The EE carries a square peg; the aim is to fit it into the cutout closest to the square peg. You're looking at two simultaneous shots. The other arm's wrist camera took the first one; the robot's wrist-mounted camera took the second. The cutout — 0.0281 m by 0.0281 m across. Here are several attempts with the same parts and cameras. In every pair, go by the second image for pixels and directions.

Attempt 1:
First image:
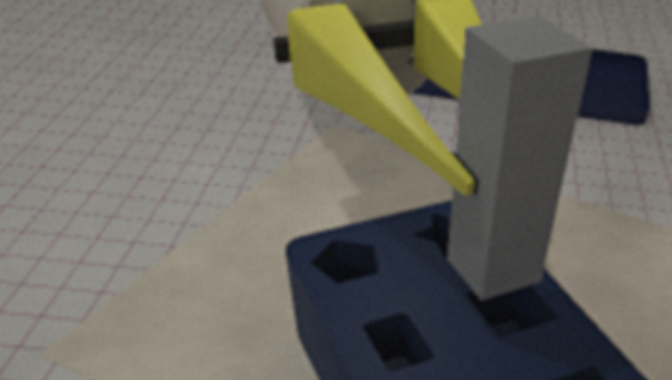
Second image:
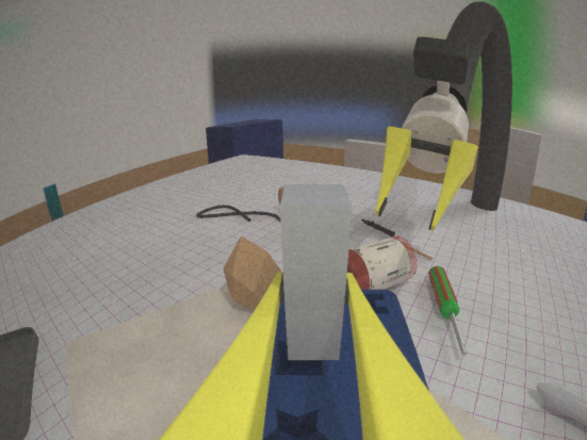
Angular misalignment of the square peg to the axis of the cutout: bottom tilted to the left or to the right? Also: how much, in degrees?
0°
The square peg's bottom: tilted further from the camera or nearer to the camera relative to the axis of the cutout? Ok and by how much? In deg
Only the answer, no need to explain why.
1° further
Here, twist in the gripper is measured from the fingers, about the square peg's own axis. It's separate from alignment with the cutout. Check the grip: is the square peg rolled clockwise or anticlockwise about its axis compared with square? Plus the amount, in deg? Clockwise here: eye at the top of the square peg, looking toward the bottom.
1° anticlockwise
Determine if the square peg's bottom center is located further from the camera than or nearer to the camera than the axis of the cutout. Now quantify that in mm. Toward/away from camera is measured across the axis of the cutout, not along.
4.6 mm nearer
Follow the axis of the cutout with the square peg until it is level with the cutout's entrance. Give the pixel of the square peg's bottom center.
(313, 362)
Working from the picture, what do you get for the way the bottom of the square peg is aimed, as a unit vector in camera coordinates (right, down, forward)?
[0.00, 0.88, 0.48]

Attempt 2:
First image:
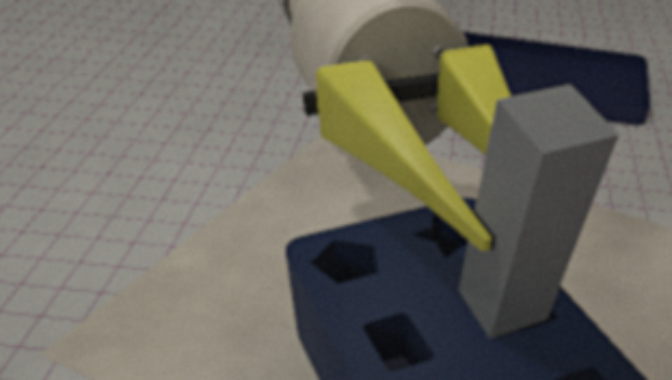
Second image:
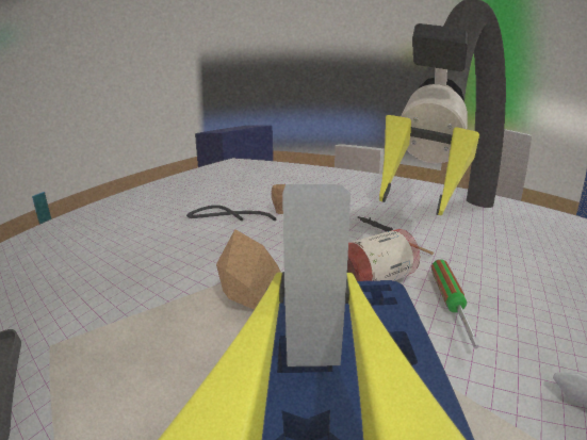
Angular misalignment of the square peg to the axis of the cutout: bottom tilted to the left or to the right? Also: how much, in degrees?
1° left
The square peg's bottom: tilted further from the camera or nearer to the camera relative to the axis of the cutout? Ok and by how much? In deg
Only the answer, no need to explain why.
8° nearer
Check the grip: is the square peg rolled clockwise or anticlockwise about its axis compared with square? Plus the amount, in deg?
3° anticlockwise
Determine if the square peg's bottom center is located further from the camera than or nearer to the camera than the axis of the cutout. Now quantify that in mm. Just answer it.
0.0 mm
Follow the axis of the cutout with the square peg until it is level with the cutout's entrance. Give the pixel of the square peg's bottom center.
(312, 352)
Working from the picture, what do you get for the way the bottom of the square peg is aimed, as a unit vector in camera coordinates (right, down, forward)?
[-0.01, 0.95, 0.33]

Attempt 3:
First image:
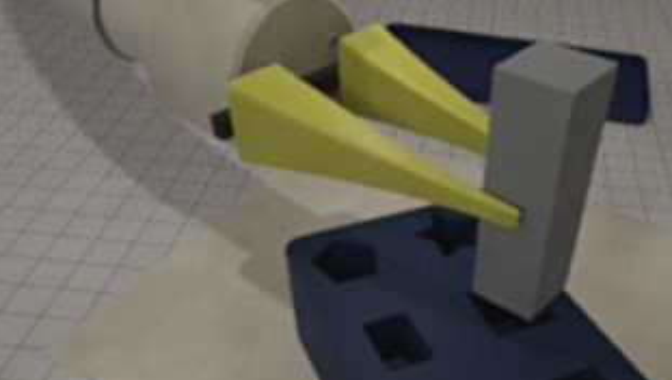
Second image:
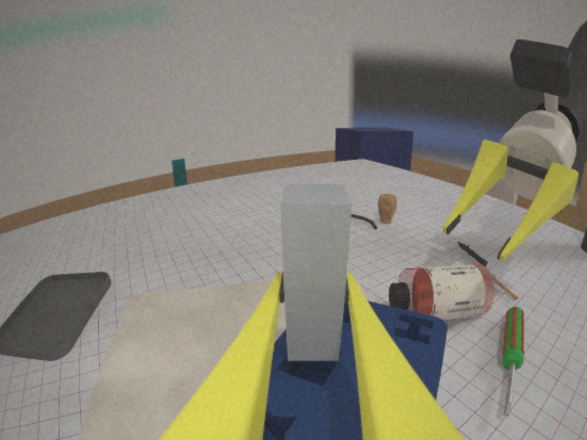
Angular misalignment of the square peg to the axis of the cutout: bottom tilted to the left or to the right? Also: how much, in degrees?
1° left
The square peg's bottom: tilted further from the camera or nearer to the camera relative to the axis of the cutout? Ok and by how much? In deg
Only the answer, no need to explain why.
2° further
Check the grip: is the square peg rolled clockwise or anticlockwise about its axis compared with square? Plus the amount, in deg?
1° anticlockwise
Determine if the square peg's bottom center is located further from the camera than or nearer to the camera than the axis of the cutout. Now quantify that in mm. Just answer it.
2.9 mm further
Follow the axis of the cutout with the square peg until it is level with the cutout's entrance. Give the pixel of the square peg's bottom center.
(312, 357)
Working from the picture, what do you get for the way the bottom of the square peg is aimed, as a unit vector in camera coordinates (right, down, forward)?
[-0.01, 0.88, 0.47]

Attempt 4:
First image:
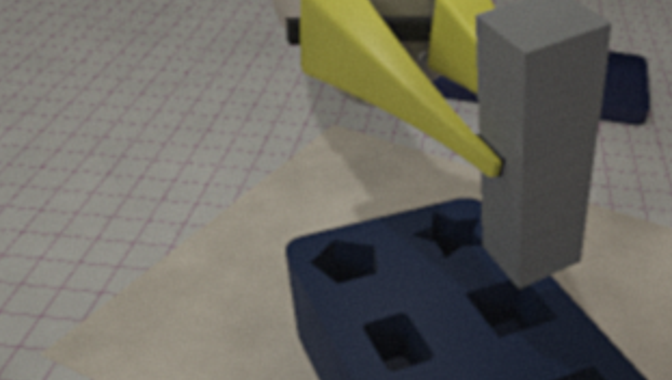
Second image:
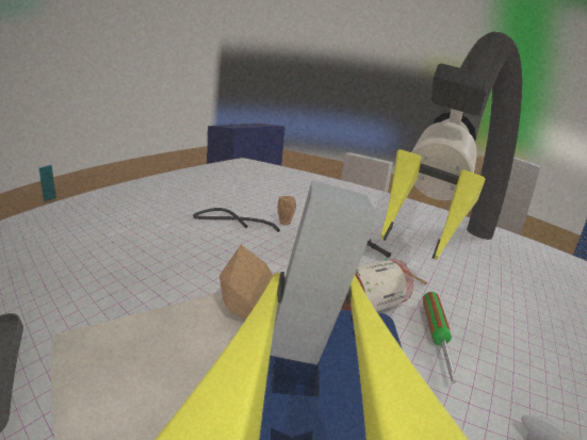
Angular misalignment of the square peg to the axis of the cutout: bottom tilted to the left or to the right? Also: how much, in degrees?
9° left
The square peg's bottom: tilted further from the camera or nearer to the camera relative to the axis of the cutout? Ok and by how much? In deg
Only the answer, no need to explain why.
1° nearer
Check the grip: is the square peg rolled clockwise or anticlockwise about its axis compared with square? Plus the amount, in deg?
0°
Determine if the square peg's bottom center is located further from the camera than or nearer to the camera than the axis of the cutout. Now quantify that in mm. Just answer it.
1.9 mm further
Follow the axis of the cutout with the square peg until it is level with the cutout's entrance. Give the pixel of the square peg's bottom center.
(290, 373)
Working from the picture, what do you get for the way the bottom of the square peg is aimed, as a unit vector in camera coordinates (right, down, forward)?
[-0.26, 0.86, 0.43]

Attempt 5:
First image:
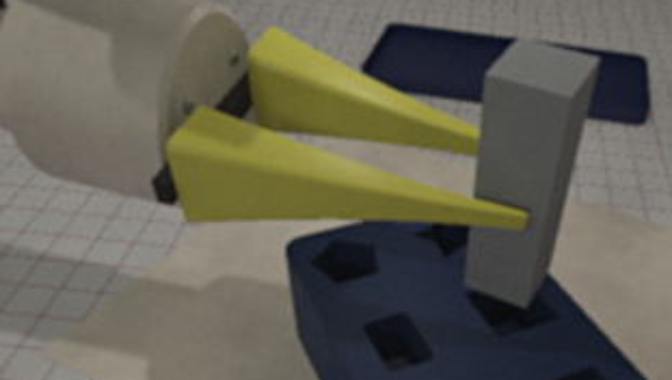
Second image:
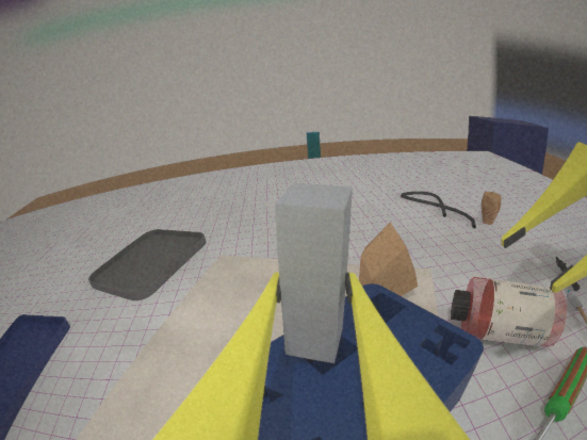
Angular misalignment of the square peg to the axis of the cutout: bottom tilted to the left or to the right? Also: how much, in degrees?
4° left
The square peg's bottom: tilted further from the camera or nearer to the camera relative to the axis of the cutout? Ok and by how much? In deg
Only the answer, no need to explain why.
0°
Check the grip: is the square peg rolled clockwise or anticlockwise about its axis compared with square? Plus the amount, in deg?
13° clockwise
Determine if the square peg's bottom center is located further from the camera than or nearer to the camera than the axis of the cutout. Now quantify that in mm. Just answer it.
3.5 mm nearer
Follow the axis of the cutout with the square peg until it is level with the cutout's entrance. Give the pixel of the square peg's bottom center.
(316, 353)
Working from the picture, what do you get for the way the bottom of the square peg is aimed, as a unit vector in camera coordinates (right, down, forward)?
[0.01, 0.87, 0.50]

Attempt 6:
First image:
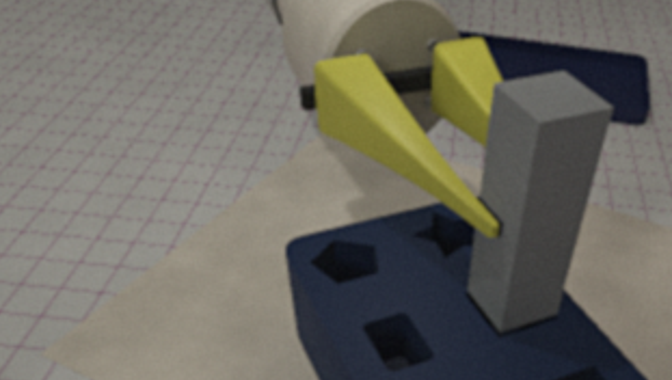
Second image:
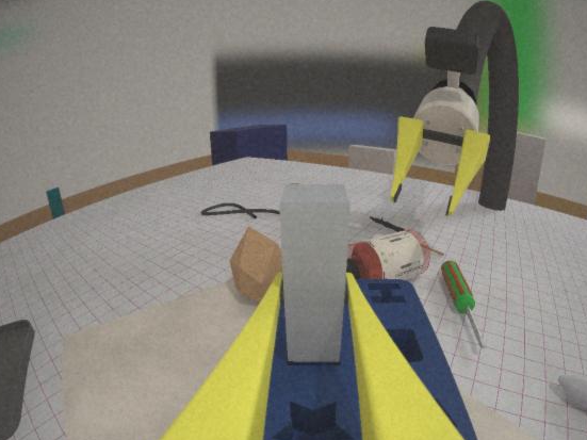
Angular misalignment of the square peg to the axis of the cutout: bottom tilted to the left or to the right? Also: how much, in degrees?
0°
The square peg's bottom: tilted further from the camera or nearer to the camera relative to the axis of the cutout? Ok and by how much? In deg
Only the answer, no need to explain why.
0°
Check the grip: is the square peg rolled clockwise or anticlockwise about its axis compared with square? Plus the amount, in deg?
0°
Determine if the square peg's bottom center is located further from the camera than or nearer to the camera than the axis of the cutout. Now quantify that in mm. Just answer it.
0.0 mm
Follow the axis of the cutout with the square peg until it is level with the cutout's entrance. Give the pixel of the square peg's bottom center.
(313, 346)
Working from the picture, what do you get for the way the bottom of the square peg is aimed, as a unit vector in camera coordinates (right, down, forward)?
[0.00, 0.89, 0.45]
